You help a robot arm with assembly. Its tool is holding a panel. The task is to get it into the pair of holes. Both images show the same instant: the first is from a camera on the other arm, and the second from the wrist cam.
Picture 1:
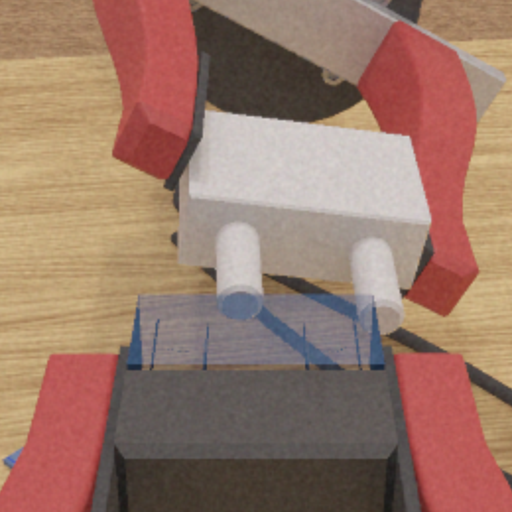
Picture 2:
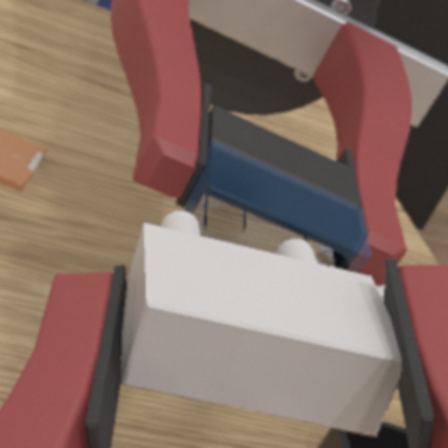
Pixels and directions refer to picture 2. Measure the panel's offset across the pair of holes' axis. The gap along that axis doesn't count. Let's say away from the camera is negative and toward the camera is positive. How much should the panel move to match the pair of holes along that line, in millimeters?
-3.5 mm

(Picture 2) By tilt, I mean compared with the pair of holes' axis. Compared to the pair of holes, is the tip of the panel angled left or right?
Left.

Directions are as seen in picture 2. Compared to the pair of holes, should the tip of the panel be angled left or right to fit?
Right.

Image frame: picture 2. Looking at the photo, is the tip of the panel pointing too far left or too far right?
It's pointing too far left.

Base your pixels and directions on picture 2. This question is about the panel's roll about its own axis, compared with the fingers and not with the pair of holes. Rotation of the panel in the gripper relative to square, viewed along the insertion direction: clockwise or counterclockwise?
Clockwise

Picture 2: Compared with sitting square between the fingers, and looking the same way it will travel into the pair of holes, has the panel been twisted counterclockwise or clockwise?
clockwise

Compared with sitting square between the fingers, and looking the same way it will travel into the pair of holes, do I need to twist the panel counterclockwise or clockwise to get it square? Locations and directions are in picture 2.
counterclockwise

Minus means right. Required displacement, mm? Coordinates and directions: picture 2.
-6.0 mm

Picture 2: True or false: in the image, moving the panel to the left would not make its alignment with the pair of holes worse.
False

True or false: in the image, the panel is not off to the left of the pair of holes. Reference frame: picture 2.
False

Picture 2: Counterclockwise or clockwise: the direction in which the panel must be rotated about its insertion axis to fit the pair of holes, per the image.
clockwise

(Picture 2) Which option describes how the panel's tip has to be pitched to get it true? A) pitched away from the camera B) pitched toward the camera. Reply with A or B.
B

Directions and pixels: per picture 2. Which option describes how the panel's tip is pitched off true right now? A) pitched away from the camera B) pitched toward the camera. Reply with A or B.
A
